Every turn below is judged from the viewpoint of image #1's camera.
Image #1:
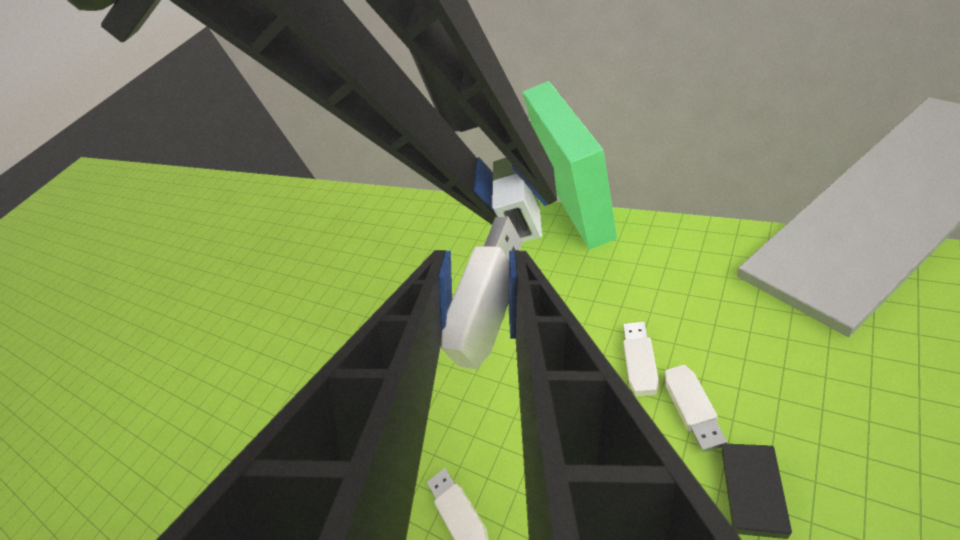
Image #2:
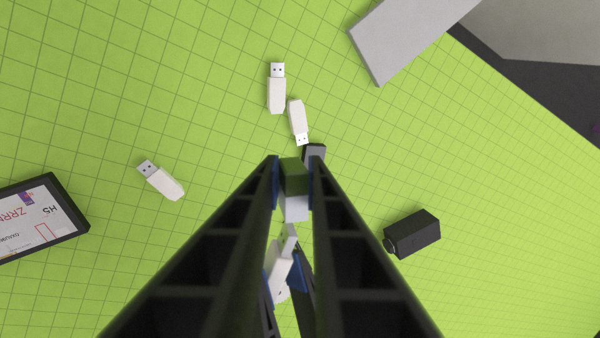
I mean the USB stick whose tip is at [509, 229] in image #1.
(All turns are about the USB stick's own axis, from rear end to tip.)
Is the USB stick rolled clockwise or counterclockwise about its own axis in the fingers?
counterclockwise
